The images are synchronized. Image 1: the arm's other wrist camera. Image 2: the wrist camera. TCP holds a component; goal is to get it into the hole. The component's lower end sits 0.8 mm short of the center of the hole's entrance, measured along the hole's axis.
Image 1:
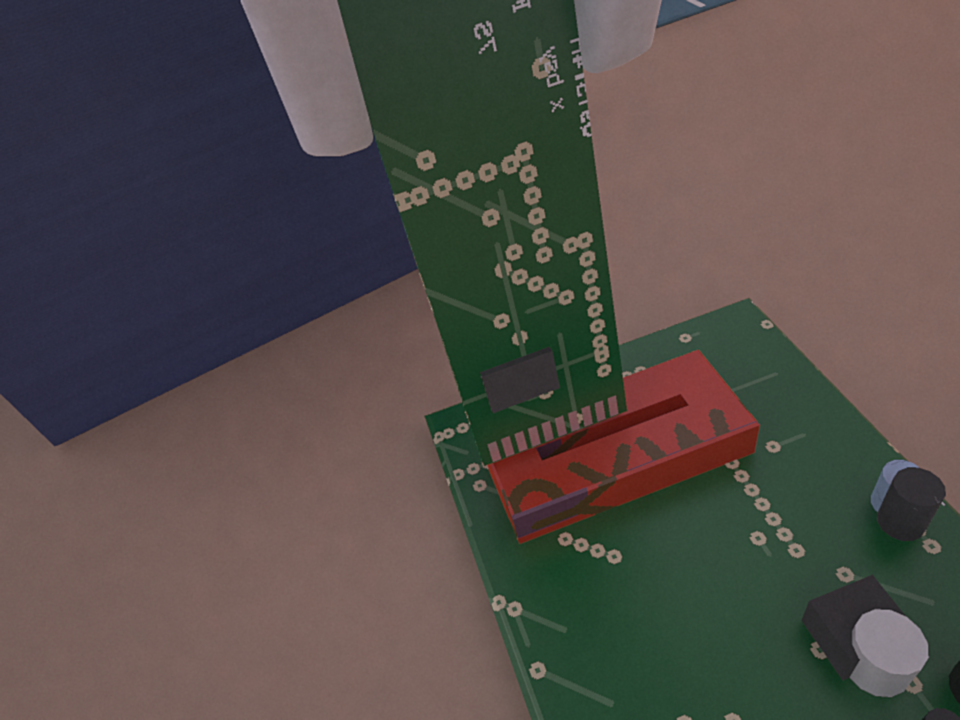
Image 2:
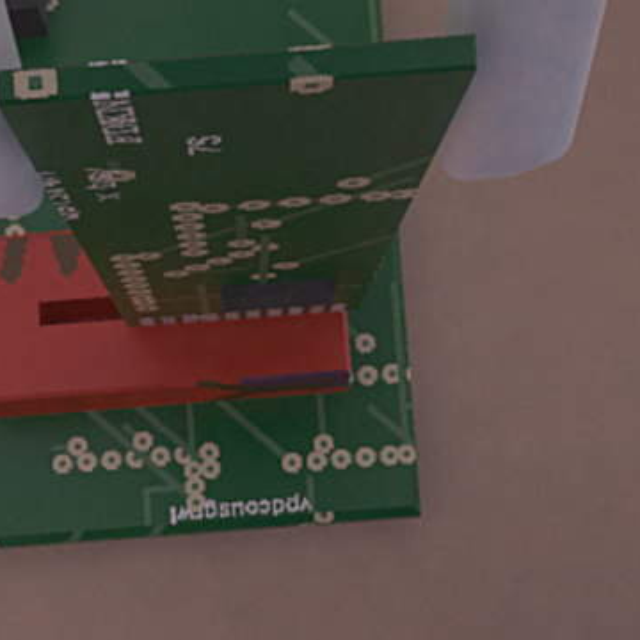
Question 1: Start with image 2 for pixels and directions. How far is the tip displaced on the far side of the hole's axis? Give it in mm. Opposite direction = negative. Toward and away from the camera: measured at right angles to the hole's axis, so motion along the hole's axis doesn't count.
-2.5

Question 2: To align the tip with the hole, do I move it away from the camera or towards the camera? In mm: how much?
Away, 2.5 mm

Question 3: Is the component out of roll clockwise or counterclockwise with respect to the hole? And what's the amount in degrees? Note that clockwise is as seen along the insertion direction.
0°

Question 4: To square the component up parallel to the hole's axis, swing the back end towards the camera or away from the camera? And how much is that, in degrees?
Away, 8°

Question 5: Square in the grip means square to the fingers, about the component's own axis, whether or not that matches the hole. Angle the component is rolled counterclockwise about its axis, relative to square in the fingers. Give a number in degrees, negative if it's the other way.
0

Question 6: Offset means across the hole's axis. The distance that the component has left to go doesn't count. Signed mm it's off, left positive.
-8.0 mm

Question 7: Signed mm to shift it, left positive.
8.0 mm
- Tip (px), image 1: x=554, y=435
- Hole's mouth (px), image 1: x=612, y=426
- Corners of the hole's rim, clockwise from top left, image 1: x=535, y=448, x=680, y=393, x=689, y=405, x=541, y=460
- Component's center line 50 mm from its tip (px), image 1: x=475, y=87
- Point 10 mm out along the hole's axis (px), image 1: x=610, y=380
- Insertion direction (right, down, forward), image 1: [0.17, 0.68, 0.71]
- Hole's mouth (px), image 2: x=155, y=304
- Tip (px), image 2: x=242, y=310
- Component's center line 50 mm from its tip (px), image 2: x=237, y=152
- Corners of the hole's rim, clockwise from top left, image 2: x=37, y=301, x=272, y=283, x=274, y=307, x=39, y=326
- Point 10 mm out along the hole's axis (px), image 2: x=144, y=269
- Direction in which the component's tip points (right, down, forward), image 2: [0.00, -0.09, 1.00]
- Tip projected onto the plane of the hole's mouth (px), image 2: x=242, y=312
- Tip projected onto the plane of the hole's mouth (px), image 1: x=555, y=439

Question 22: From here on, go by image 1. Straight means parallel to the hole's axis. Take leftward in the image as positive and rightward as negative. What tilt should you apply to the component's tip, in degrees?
3°

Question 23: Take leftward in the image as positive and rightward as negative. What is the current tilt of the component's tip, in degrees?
-3°
